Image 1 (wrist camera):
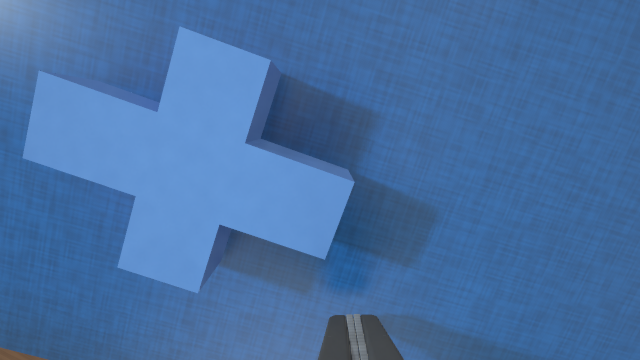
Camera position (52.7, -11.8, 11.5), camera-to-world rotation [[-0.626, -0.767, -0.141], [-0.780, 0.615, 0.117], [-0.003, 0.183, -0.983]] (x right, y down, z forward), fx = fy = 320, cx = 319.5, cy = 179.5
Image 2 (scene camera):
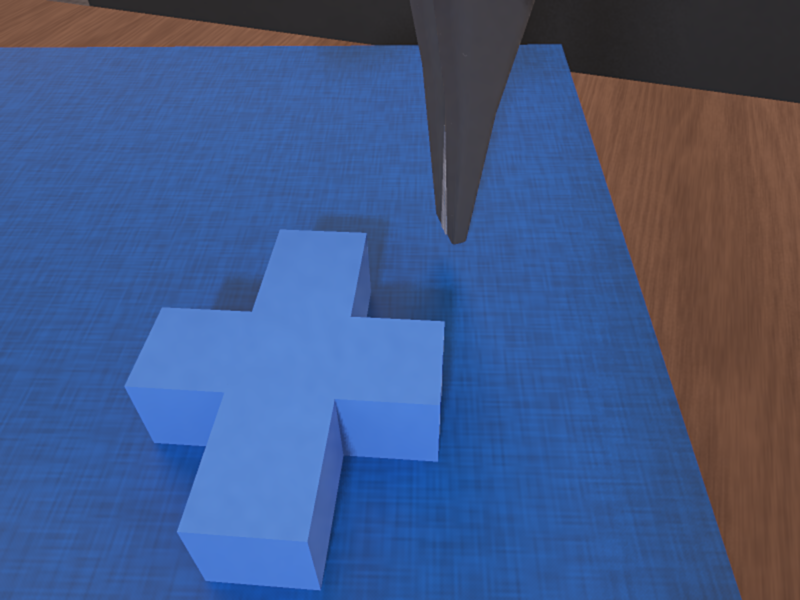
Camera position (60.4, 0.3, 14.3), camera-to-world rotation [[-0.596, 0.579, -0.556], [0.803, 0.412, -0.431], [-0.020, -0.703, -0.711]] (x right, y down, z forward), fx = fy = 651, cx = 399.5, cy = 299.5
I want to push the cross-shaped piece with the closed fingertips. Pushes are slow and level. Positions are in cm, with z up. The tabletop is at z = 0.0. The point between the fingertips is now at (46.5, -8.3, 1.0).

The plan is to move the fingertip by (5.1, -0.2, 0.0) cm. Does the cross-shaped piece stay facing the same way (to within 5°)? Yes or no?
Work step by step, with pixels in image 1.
The push goes from (352, 319) to (264, 210).
In image 1, it goes mostly up.
The center of mass is at (204, 164).
The push's line passes right of the center of mass.
Pushing up, right of the center of mass, turns it counterclockwise.
Answer: No
